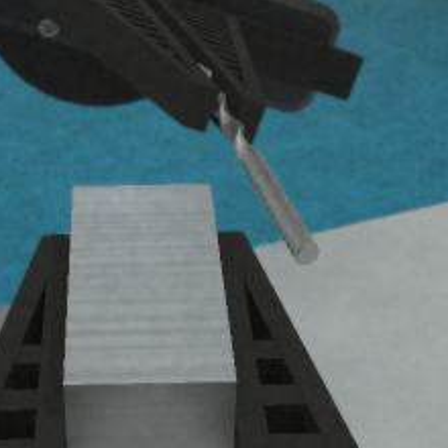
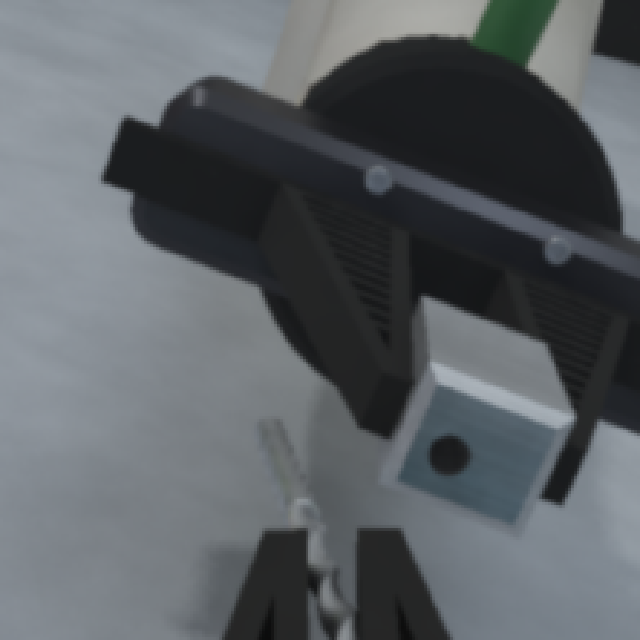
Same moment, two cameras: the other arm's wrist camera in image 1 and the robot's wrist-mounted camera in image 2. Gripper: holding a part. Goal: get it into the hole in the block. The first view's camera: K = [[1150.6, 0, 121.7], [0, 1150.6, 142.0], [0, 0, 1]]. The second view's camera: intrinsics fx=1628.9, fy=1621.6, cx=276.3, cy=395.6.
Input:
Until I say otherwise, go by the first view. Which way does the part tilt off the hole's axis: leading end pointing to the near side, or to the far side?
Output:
Far side
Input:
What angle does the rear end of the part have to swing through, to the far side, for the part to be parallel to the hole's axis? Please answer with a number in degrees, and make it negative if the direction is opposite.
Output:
3
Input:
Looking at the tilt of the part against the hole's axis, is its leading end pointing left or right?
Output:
Right
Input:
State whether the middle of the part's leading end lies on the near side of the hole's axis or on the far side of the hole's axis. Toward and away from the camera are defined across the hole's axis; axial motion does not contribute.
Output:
Far side
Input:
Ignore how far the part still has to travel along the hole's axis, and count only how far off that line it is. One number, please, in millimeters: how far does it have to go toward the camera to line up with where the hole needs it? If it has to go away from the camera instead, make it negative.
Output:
+7.9 mm
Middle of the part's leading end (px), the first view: (307, 256)
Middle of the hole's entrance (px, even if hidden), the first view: (162, 234)
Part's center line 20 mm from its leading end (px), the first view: (262, 177)
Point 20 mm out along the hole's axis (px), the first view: (157, 155)
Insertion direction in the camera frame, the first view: [0.01, 0.52, -0.85]
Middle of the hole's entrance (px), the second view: (449, 455)
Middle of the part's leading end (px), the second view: (268, 431)
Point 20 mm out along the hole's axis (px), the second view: (456, 513)
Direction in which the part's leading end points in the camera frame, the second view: [-0.14, -0.32, 0.94]
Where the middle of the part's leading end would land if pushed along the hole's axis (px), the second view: (269, 429)
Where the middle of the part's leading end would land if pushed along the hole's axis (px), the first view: (308, 259)
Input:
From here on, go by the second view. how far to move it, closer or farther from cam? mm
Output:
farther, 2.1 mm
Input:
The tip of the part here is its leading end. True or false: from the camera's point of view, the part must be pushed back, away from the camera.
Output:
True
